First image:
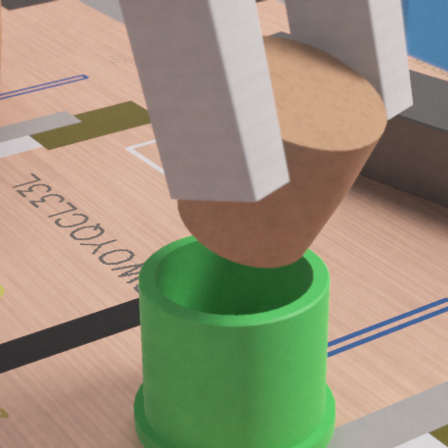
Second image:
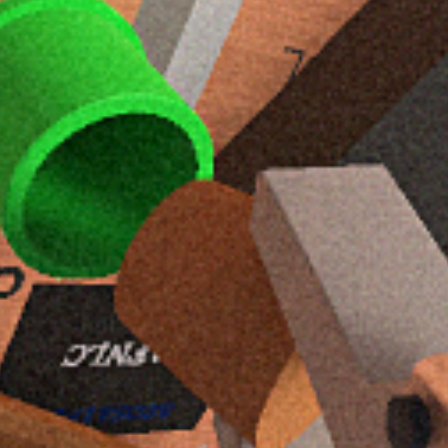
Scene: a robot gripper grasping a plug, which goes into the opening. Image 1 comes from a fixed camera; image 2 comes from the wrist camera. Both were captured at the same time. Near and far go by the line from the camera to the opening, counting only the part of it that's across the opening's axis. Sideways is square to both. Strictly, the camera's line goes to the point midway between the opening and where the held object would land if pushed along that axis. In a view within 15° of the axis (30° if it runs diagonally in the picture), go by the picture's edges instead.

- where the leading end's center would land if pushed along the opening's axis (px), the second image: (135, 199)
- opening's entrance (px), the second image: (113, 194)
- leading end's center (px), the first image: (244, 218)
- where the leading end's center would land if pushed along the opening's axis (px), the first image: (244, 284)
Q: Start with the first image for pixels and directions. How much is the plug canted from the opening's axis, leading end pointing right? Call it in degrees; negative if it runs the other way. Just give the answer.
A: -18
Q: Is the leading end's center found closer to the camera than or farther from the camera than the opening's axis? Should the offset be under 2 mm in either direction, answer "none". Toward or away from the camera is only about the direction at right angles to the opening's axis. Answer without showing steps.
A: closer
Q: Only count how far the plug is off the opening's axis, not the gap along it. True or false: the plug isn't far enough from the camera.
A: True
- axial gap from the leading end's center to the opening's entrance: 12.9 mm
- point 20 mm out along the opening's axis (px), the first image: (233, 170)
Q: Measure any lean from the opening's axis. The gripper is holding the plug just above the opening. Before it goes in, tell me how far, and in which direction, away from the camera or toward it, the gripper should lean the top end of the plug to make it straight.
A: 12 degrees, away from the camera
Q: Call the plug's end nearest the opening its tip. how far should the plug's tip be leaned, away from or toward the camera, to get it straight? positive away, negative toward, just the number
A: -12°
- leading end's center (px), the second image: (173, 254)
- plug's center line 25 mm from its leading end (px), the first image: (294, 100)
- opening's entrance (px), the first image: (233, 273)
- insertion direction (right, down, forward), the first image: [0.04, 0.87, 0.49]
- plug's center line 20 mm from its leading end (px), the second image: (286, 331)
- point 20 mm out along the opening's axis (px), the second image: (173, 284)
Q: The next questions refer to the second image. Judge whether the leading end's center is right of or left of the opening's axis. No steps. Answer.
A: right
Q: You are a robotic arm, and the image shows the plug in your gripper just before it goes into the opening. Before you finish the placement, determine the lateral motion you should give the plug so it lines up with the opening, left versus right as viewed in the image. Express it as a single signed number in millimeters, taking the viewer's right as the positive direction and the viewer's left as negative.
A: -2.3 mm
